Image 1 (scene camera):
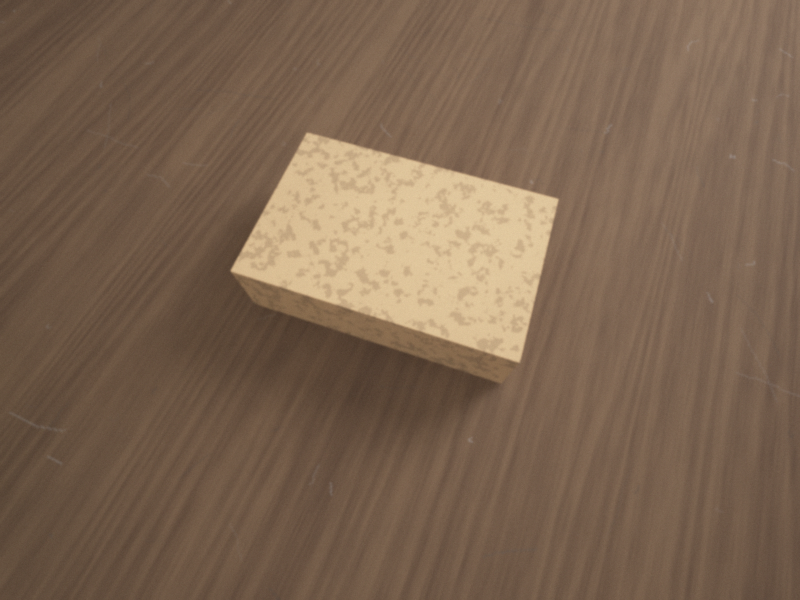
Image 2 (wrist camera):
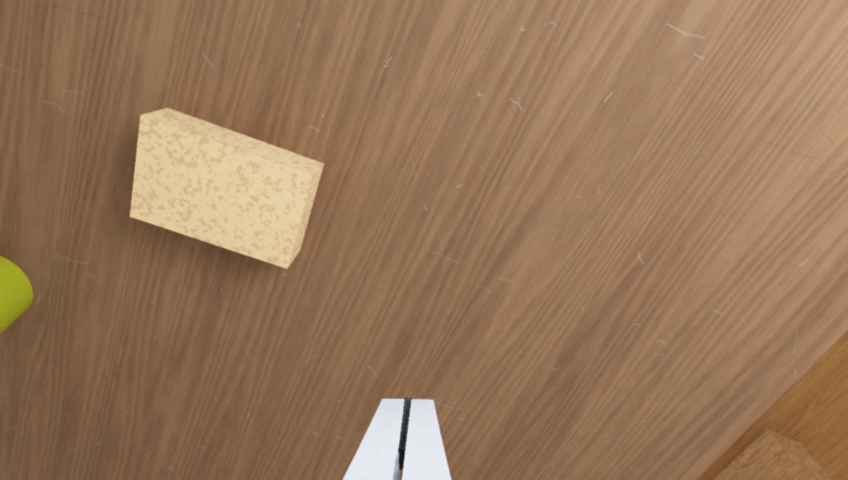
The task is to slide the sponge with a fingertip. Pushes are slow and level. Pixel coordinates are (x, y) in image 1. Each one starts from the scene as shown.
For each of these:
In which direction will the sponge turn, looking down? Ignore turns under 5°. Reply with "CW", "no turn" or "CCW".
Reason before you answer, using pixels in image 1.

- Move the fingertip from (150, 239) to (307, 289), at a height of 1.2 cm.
Center of mass: (400, 253)
Looking along the push, its line passes 2.6 cm right of the center of mass.
Pushing on the right turns it counterclockwise.
Answer: CCW

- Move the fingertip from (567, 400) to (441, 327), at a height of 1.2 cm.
Center of mass: (400, 253)
Looking along the push, its line passes 1.8 cm left of the center of mass.
Pushing on the left turns it clockwise.
Answer: CW

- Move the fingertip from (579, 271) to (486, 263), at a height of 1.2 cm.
Center of mass: (400, 253)
The line of the push goes through the center of mass.
That leaves almost no lever to turn it.
Answer: no turn

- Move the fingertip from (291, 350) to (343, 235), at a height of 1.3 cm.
Center of mass: (400, 253)
Looking along the push, its line passes 2.6 cm left of the center of mass.
Pushing on the left turns it clockwise.
Answer: CW

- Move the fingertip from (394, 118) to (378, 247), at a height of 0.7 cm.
Center of mass: (400, 253)
Looking along the push, its line passes 1.0 cm right of the center of mass.
Pushing on the right turns it counterclockwise.
Answer: CCW

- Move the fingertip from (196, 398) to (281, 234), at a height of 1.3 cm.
Center of mass: (400, 253)
Looking along the push, its line passes 5.1 cm left of the center of mass.
Pushing on the left turns it clockwise.
Answer: CW

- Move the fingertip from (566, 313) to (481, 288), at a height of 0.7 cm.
Center of mass: (400, 253)
The line of the push goes through the center of mass.
That leaves almost no lever to turn it.
Answer: no turn

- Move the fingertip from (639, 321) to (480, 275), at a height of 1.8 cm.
Center of mass: (400, 253)
Looking along the push, its line passes 0.1 cm left of the center of mass.
That leaves almost no lever to turn it.
Answer: no turn
